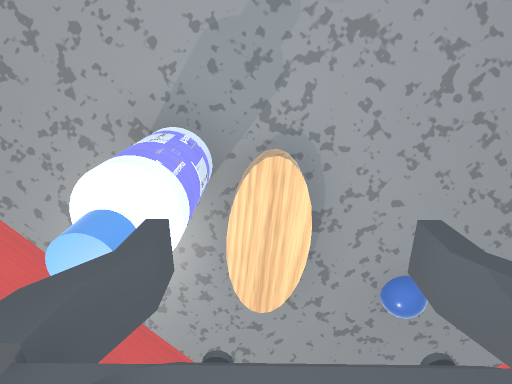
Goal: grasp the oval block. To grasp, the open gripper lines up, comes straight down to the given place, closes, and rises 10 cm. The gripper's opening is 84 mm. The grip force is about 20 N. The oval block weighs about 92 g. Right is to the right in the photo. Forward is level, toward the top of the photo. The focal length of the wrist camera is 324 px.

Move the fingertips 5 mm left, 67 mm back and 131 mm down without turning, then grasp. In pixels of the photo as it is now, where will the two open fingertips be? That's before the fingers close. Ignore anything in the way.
(215, 235) and (320, 235)

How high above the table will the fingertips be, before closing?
12 mm

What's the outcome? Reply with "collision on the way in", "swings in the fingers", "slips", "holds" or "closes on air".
holds
